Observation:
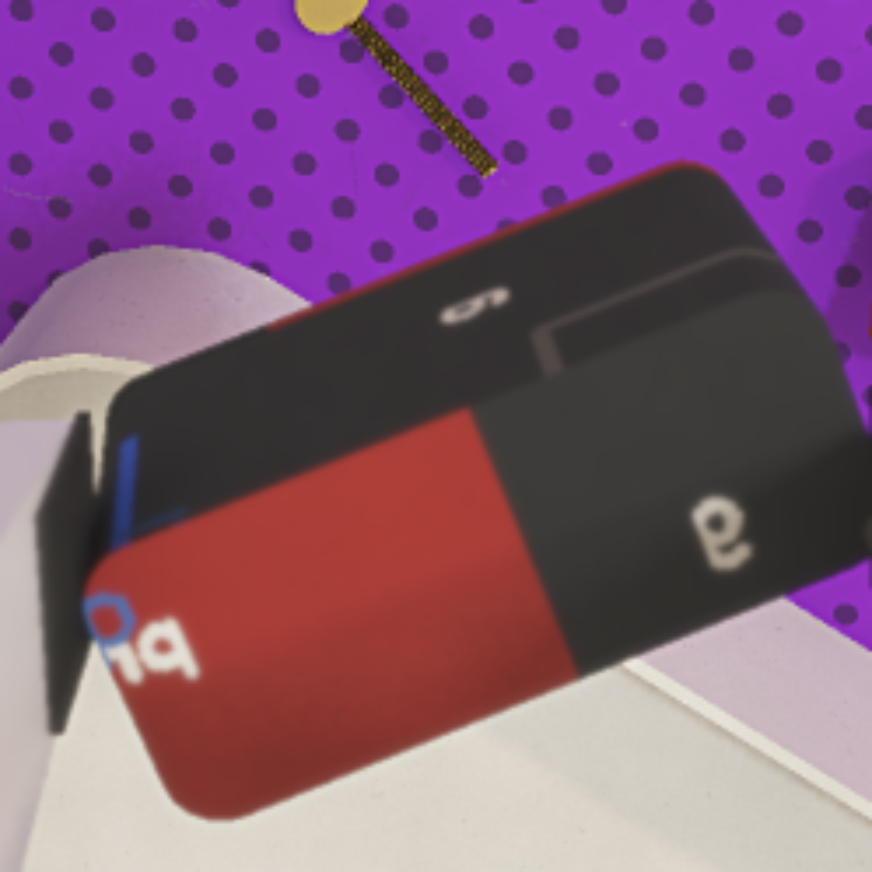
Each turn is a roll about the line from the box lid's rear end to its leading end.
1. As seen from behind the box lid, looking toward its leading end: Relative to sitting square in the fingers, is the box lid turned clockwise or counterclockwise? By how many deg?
counterclockwise, 19°
